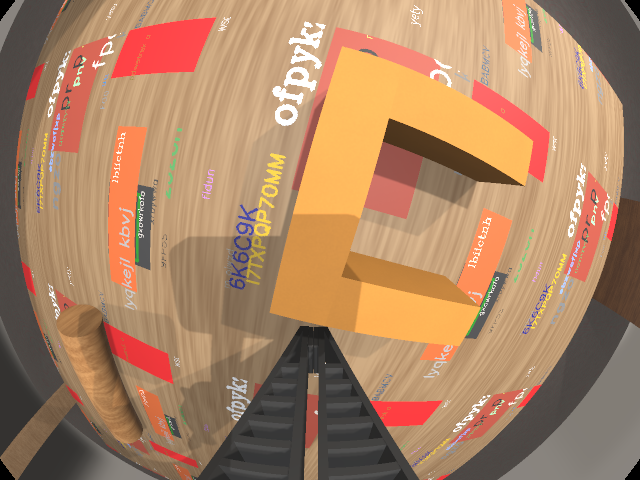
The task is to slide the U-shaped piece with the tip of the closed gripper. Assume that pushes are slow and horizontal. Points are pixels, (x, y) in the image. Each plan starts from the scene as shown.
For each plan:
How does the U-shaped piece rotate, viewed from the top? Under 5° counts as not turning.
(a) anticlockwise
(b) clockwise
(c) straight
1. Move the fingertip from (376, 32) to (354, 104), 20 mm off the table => a
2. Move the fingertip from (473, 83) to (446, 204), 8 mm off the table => b
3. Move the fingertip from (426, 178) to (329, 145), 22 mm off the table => a
